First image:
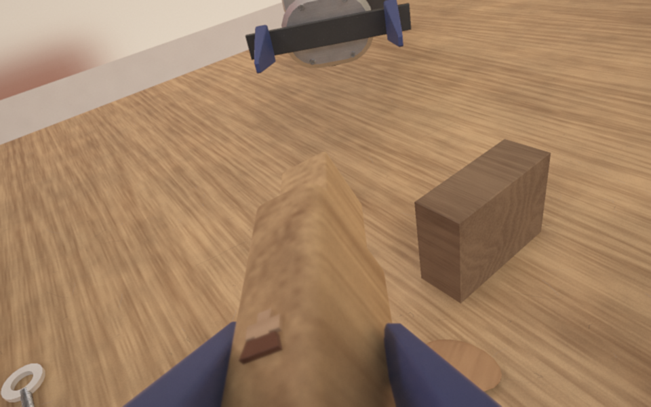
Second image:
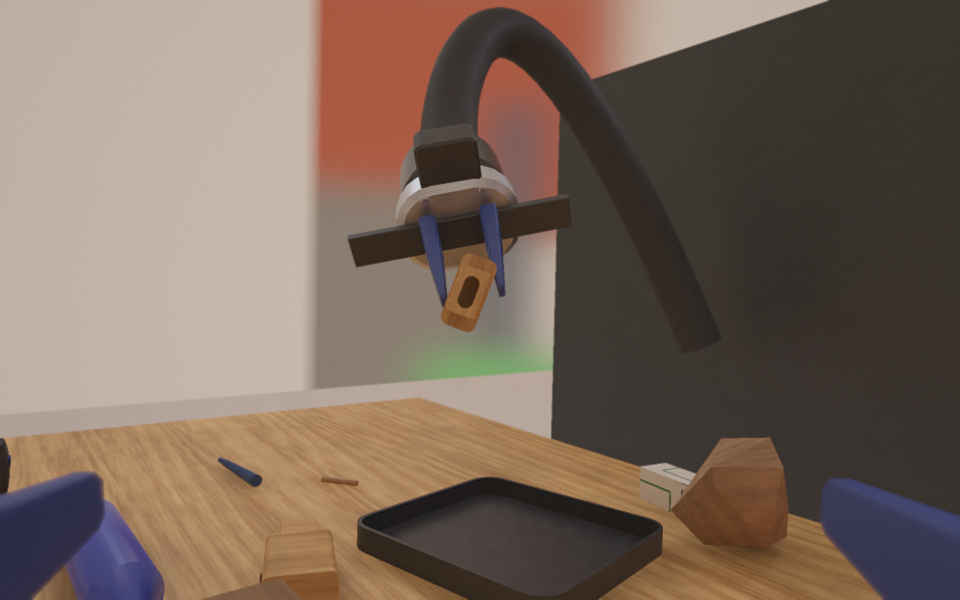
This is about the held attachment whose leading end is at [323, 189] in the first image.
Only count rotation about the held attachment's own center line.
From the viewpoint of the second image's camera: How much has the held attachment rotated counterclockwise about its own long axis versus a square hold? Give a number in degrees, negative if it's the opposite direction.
-32

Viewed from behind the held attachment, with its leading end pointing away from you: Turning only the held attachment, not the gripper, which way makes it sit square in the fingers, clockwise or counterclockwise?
Clockwise

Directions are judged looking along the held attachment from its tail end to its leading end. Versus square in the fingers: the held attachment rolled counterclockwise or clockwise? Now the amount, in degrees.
32 degrees counterclockwise

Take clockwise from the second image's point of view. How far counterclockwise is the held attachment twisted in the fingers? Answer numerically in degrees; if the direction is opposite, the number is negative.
-32
